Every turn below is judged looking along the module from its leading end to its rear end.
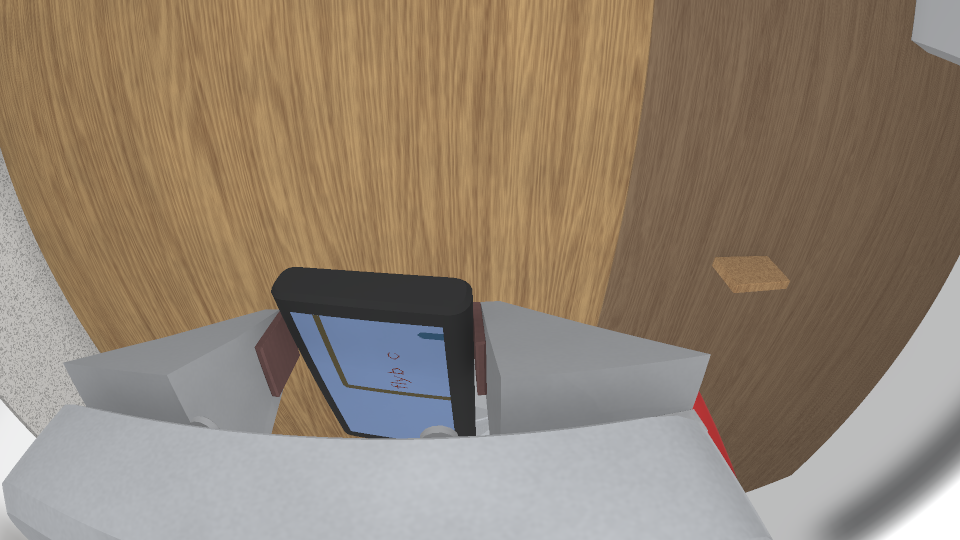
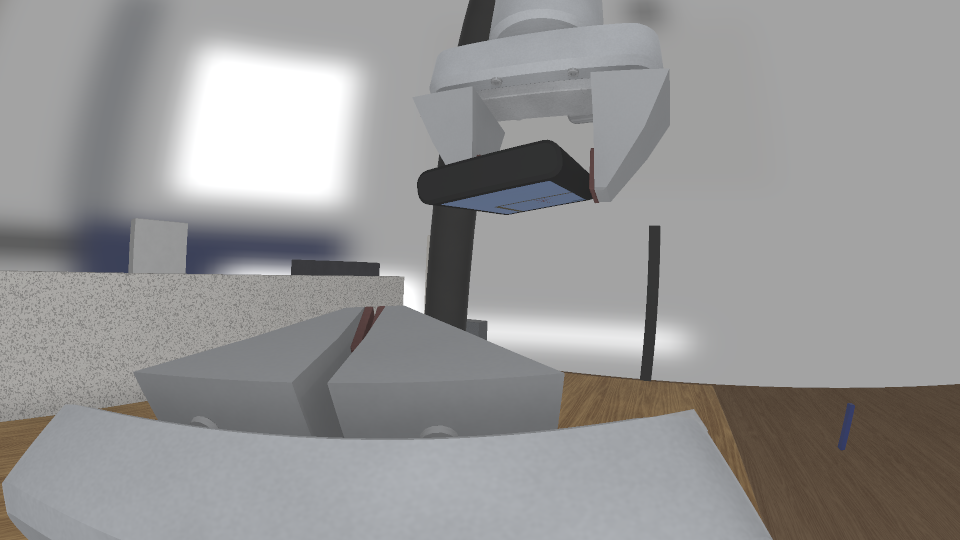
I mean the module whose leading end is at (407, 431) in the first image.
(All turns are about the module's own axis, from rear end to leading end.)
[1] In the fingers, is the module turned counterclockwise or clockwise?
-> Counterclockwise

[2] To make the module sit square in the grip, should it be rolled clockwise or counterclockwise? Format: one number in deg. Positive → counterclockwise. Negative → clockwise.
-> -10

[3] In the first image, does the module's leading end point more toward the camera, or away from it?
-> Away
